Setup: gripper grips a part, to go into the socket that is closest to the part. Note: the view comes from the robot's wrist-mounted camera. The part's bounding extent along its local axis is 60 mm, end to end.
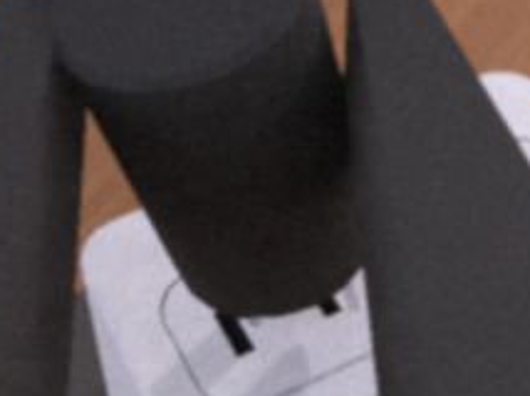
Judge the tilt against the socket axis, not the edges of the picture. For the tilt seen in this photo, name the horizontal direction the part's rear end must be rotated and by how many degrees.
Right, 12°
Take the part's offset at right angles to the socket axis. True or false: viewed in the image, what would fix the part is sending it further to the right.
False
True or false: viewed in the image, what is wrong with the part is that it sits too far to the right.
True
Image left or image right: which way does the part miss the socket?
Image right
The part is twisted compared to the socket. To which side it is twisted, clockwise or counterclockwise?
Clockwise
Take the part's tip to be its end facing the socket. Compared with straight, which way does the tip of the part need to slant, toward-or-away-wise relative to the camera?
Toward the camera
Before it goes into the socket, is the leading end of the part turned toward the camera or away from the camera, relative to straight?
away
